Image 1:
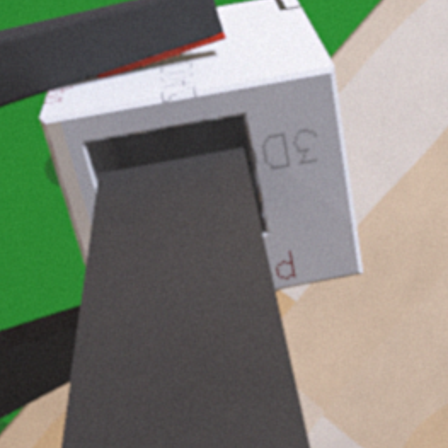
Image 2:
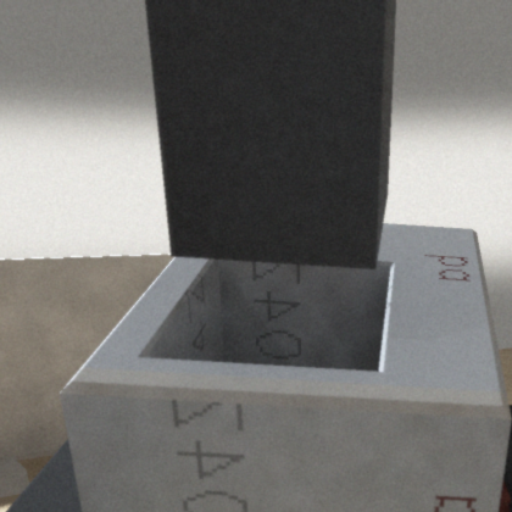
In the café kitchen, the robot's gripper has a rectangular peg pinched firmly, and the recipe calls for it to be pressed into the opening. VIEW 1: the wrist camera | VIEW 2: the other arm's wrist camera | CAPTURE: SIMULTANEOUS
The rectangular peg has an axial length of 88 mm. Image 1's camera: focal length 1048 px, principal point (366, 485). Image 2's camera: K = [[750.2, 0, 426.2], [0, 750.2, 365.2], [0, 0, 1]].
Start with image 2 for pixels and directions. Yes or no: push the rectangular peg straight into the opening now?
Yes. It's lined up and straight, so slide it straight in.
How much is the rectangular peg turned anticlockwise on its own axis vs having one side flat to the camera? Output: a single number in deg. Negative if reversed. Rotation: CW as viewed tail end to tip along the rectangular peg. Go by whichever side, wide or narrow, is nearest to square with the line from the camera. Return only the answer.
-9
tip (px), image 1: (183, 212)
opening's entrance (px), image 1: (179, 189)
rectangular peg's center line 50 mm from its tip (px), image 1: (194, 379)
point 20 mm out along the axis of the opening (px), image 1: (182, 240)
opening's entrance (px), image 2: (286, 302)
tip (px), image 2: (294, 221)
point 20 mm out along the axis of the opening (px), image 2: (281, 69)
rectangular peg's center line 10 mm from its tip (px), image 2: (292, 101)
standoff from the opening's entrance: 7.6 mm
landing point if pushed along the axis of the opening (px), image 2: (296, 301)
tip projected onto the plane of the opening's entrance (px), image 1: (182, 194)
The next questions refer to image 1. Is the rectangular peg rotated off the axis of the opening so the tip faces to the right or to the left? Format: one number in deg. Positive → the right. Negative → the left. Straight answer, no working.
0
